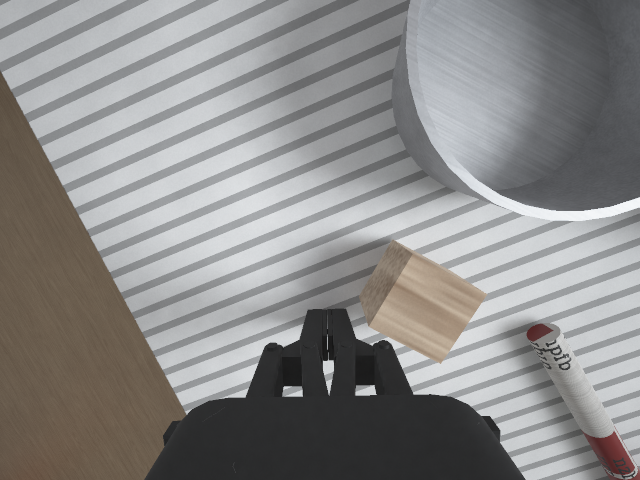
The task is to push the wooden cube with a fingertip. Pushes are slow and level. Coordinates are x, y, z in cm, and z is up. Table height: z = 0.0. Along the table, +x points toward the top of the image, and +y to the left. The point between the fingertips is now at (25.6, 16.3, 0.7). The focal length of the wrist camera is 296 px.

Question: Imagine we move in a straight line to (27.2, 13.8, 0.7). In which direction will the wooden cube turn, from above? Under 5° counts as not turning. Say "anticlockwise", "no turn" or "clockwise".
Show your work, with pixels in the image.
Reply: The push goes from (327, 320) to (373, 293).
In the image, it goes mostly right.
The center of mass is at (414, 295). Projected to the push's height, it's at (407, 287).
The push's line passes above the center of mass.
Pushing right, above the center of mass, turns it clockwise.
Answer: clockwise

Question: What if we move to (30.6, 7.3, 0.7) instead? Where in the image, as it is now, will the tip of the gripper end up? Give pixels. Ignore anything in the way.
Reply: (501, 231)

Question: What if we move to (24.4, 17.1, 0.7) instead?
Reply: (314, 341)

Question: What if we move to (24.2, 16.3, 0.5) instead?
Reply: (327, 342)
